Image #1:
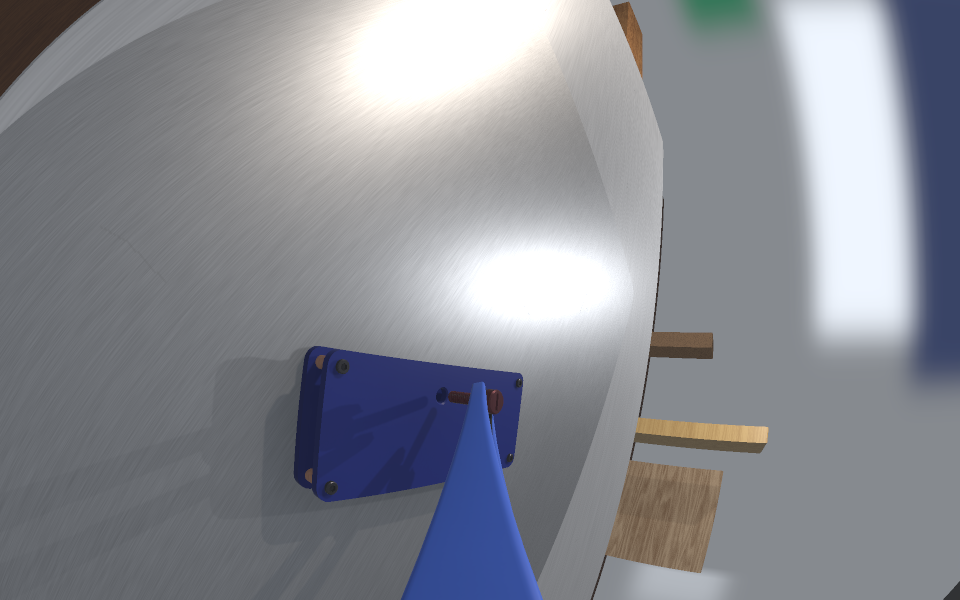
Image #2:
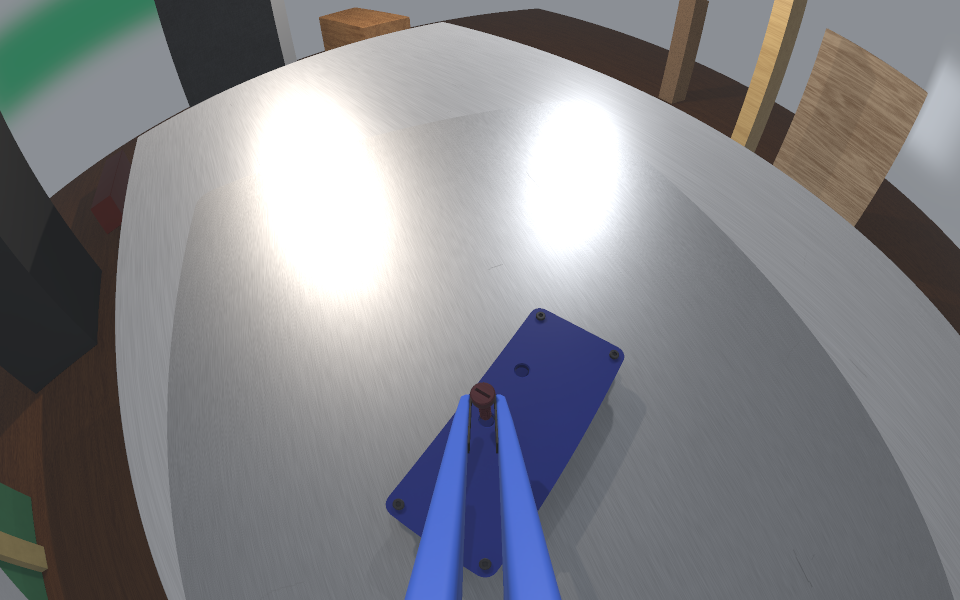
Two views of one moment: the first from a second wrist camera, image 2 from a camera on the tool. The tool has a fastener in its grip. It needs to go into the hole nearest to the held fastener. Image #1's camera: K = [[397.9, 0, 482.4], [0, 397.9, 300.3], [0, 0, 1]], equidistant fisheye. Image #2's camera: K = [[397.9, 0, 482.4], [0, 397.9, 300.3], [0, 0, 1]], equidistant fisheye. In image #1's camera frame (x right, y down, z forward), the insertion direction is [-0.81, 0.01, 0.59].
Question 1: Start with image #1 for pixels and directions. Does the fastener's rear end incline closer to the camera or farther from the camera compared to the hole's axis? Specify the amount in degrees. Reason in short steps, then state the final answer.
If it were straight, the fastener would be seen about 50° from end-on
It's seen about 48° from end-on
Its rear end leans 50 - 48 = 2° closer to the camera, so its tip points farther from the camera
So: Closer, 2 degrees
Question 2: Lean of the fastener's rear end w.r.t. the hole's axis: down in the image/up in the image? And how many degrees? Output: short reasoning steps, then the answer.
Tip at (451, 396)
20 mm back along its center line: (491, 401)
If it were straight, that would be at (491, 403)
The difference has a component of 2.1 px up in the image
At about 2.61 px/mm, that's 2.1 / 2.61 = 0.8 mm
Its rear end leans asin(0.8 / 20) = 2° that way, so its tip points down in the image
So: Up, 2 degrees
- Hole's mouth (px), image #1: (442, 395)
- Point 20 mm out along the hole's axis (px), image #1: (480, 403)
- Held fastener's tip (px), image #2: (485, 415)
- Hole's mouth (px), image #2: (487, 419)
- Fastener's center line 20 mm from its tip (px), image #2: (482, 396)
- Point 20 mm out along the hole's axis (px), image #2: (487, 401)
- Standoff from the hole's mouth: 5.5 mm
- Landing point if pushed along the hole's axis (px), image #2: (485, 419)
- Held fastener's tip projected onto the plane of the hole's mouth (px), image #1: (441, 394)
